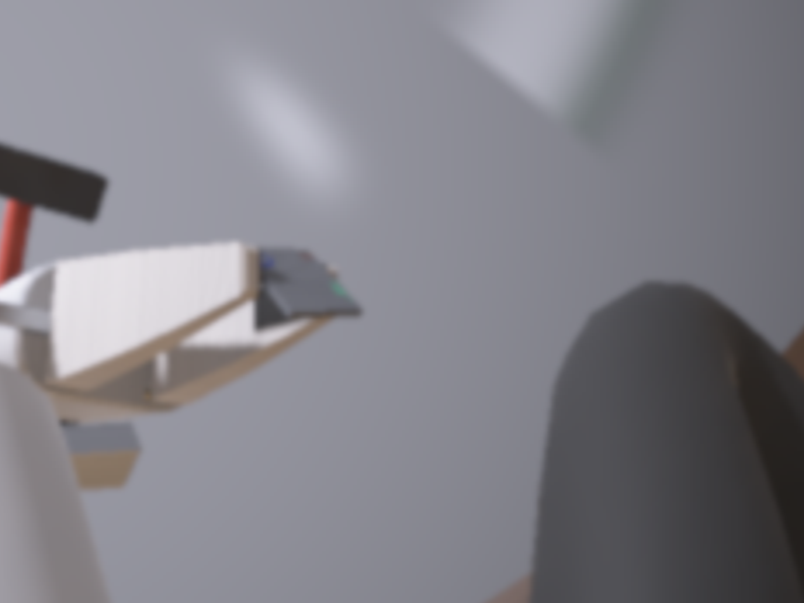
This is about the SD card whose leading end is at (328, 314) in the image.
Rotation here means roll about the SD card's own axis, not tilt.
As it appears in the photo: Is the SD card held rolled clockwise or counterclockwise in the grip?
counterclockwise
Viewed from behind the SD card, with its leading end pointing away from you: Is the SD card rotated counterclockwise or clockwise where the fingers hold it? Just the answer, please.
clockwise
